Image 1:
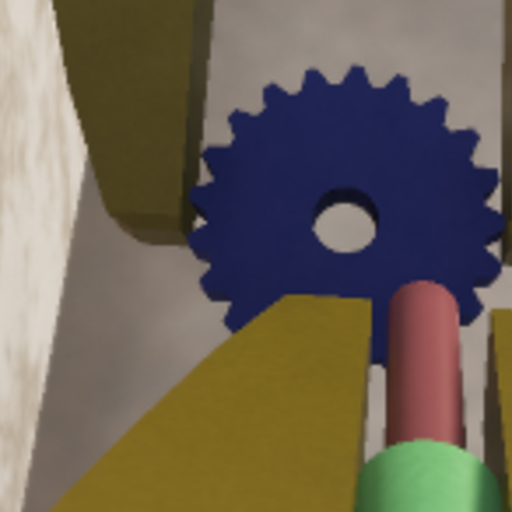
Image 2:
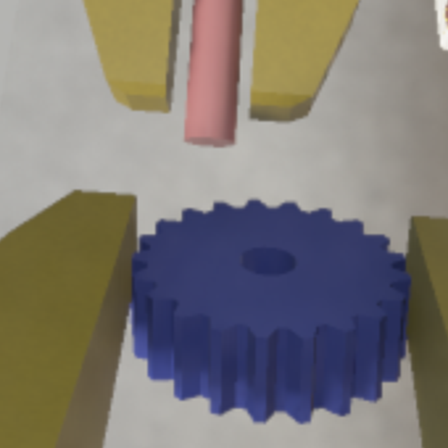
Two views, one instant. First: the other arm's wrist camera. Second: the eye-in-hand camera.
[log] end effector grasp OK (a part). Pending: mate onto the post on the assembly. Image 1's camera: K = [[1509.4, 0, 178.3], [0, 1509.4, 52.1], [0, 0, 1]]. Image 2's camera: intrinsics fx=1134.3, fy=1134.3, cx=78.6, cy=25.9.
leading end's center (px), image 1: [345, 219]
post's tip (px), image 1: [423, 312]
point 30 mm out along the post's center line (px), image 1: [420, 170]
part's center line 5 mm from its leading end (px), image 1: [345, 227]
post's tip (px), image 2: [209, 142]
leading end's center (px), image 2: [267, 260]
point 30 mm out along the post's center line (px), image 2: [191, 424]
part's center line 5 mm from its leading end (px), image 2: [266, 302]
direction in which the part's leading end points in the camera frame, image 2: [-0.02, -0.95, -0.30]
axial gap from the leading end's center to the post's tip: 13 mm
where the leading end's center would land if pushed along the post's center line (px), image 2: [273, 143]
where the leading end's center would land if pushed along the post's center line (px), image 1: [339, 283]
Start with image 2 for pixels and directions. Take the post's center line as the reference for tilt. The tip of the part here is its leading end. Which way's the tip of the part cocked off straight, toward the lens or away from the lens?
Toward
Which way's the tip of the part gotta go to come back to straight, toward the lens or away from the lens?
Away
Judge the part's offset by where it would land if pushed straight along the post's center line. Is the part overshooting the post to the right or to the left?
right
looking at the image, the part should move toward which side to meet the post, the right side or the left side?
the left side
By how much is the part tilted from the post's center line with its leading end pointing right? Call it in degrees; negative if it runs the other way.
-2
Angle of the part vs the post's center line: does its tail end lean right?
yes
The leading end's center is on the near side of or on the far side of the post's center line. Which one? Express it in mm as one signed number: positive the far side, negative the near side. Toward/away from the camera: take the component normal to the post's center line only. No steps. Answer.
-2
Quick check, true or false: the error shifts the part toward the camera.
True
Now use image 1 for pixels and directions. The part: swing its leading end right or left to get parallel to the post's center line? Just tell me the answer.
left
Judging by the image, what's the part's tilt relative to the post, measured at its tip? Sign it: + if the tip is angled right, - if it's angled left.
2°
